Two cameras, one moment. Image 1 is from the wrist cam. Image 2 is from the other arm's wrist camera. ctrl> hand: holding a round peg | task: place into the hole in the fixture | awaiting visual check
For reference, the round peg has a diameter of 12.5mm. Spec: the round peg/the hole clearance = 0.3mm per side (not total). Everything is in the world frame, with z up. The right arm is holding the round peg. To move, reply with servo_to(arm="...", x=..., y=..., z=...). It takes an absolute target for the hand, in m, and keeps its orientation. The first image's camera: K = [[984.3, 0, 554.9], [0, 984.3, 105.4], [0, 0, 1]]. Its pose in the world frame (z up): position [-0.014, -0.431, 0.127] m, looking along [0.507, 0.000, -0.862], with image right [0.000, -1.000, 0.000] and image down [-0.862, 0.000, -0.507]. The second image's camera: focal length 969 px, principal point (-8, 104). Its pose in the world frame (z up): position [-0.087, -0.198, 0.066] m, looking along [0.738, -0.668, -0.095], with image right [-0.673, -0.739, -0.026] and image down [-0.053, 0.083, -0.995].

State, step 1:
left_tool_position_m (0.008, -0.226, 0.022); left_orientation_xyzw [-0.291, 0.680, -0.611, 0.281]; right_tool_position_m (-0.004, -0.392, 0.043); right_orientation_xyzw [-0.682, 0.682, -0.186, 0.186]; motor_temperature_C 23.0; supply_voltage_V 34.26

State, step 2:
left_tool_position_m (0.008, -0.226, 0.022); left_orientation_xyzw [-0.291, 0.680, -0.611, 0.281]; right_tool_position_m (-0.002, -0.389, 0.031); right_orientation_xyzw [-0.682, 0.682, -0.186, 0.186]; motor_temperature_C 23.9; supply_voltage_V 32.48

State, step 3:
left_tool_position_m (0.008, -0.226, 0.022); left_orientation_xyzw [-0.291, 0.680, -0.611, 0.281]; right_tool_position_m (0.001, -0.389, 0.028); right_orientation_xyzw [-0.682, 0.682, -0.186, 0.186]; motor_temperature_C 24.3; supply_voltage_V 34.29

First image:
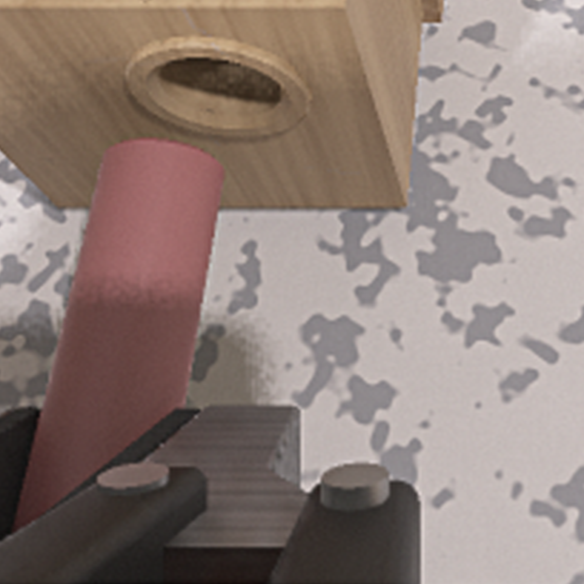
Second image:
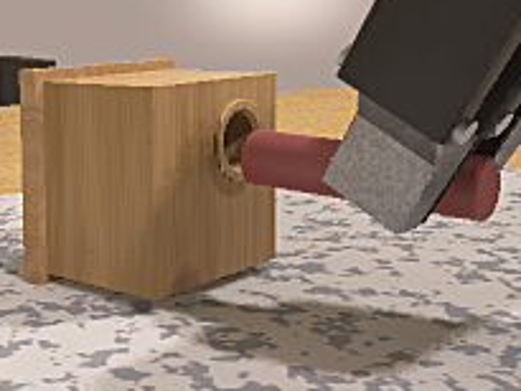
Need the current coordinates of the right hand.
(0.001, -0.389, 0.028)
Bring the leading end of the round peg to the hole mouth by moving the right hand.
servo_to(arm="right", x=0.008, y=-0.394, z=0.031)
